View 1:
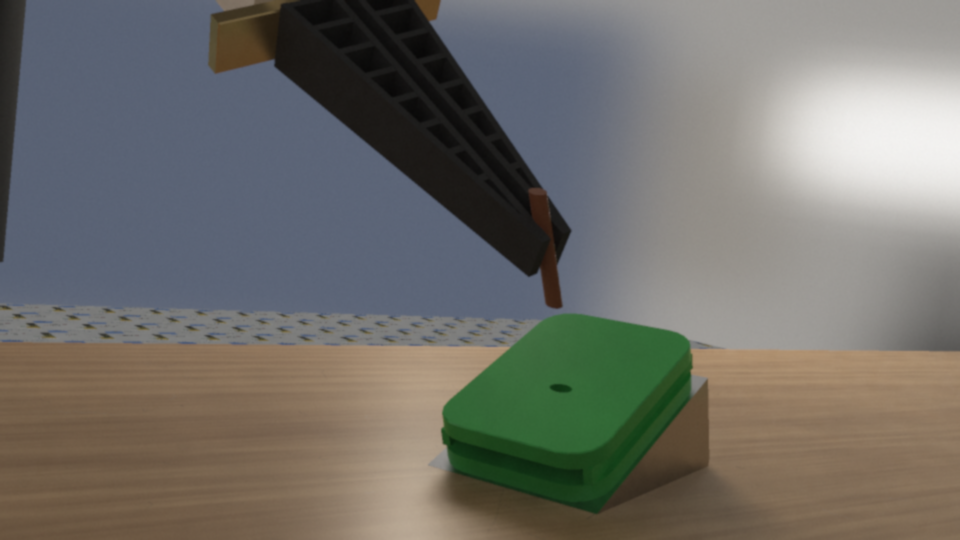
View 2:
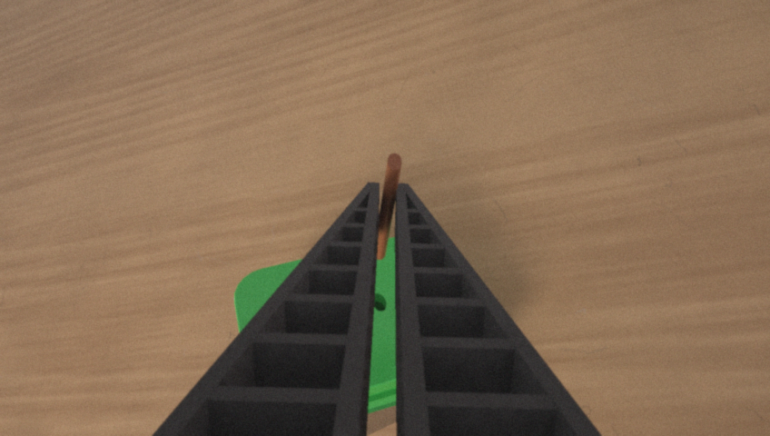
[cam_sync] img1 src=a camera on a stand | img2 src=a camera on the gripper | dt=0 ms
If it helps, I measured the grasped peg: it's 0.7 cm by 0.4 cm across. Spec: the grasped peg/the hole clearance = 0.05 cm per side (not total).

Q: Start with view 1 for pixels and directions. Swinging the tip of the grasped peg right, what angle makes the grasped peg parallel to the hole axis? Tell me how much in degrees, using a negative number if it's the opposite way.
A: -3
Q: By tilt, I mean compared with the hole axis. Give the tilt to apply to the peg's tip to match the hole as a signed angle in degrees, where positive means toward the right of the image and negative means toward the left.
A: -3°
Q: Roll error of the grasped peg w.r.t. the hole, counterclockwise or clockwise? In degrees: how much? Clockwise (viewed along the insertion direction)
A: Clockwise, 19°
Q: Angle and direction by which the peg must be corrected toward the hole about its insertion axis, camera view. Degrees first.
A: 19° counterclockwise
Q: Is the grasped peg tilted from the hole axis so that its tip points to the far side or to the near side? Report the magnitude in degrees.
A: Far side, 5°
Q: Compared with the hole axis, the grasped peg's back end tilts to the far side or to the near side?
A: Near side
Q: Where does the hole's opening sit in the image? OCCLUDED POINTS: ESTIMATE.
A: (560, 388)
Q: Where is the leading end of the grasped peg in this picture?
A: (553, 304)
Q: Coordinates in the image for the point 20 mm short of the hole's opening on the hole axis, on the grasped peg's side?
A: (556, 333)
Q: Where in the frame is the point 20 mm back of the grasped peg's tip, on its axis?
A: (545, 248)
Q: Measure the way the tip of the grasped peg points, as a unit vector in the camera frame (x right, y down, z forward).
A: [0.16, 0.87, 0.47]
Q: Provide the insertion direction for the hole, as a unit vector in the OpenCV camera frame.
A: [0.10, 0.91, 0.40]
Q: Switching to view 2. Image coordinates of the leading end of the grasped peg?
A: (379, 251)
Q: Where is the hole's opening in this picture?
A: (379, 302)
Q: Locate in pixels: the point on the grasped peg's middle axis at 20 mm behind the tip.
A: (386, 209)
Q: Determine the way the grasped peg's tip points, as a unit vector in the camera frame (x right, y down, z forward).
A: [-0.11, 0.67, 0.73]
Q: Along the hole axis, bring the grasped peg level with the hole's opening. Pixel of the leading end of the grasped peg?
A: (379, 302)
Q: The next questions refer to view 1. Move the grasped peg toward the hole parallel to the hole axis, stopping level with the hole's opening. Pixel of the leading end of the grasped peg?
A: (560, 388)
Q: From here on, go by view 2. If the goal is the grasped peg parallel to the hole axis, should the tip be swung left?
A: No
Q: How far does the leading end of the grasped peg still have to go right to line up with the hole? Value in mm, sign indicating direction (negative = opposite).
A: -0.1
